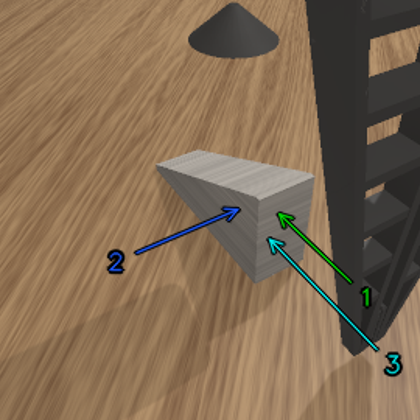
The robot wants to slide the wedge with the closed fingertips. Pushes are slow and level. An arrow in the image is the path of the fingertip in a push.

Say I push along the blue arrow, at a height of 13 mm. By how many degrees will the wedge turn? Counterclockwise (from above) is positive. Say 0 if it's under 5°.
17
